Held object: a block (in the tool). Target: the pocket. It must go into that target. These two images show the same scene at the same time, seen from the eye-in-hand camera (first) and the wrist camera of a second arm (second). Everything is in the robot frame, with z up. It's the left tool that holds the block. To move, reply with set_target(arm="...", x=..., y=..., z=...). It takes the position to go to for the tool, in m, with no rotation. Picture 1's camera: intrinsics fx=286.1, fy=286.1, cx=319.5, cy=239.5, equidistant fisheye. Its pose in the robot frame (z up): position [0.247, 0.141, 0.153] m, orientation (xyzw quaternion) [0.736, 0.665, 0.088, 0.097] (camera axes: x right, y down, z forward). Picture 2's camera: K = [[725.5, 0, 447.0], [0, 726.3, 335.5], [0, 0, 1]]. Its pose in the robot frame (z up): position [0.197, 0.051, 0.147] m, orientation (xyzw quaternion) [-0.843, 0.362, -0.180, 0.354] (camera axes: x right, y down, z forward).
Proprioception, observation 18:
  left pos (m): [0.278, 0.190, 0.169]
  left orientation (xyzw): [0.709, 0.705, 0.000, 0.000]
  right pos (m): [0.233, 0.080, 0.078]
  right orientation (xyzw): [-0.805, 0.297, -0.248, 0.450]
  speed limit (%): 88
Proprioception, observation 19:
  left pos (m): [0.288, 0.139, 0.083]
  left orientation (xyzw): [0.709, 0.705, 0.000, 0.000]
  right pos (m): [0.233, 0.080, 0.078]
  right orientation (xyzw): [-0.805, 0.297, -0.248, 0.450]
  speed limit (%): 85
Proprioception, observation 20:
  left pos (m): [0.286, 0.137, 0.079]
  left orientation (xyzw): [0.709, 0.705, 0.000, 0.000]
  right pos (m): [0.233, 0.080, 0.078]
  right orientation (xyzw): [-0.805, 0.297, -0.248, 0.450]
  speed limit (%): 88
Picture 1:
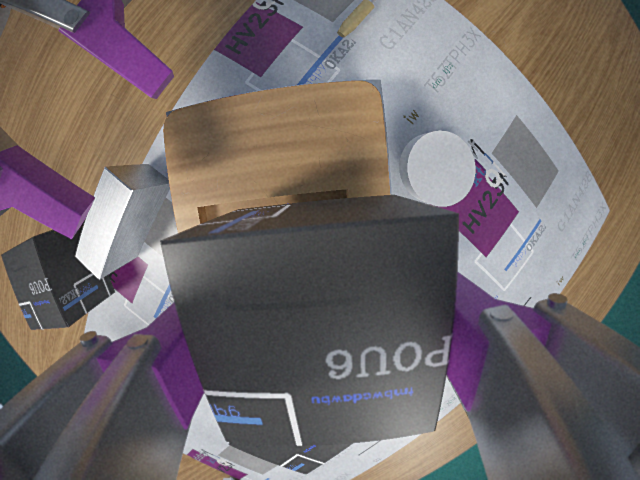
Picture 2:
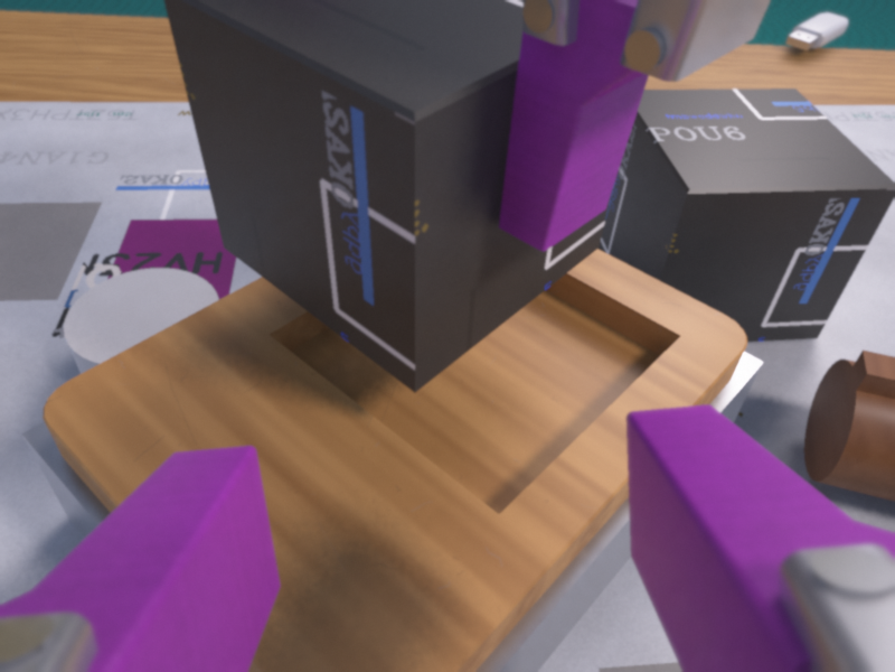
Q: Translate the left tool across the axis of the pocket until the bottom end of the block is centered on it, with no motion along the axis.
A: set_target(arm="left", x=0.288, y=0.118, z=0.079)
